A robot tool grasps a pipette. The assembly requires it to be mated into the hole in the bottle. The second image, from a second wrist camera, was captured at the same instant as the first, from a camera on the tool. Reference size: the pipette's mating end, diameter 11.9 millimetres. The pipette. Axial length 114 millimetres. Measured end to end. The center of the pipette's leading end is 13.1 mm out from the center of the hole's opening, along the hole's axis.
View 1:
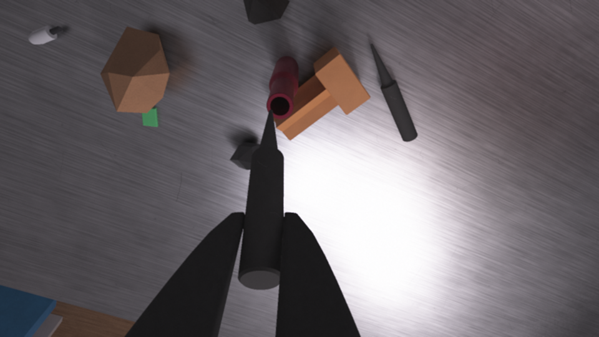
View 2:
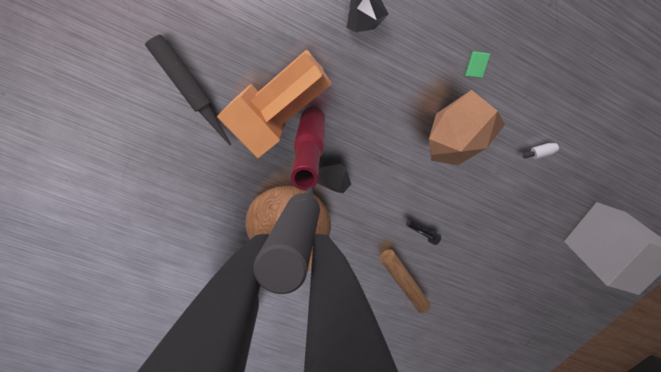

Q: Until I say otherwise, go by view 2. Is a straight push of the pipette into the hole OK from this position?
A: Not yet. Swing the pipette's rear end 4 deg right and 15 deg away from the camera, pivoting on its tip. Shift the pipette 0.005 m left. Then guide it straight in.
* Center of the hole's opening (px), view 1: (279, 106)
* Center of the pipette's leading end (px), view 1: (270, 111)
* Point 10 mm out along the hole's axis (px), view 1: (279, 110)
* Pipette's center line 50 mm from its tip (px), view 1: (267, 164)
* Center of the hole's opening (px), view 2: (304, 178)
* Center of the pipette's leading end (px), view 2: (310, 189)
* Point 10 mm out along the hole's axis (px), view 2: (303, 185)
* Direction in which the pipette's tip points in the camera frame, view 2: [0.03, -0.22, 0.98]
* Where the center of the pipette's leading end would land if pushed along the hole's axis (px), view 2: (311, 179)
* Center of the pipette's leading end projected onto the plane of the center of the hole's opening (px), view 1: (272, 105)

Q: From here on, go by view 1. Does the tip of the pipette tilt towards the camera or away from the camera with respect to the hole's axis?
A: Towards

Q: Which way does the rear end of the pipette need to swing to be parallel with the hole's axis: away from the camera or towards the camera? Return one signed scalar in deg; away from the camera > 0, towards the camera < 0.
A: -15

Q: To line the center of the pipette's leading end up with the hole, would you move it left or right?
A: Right

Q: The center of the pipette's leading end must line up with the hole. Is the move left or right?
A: Right
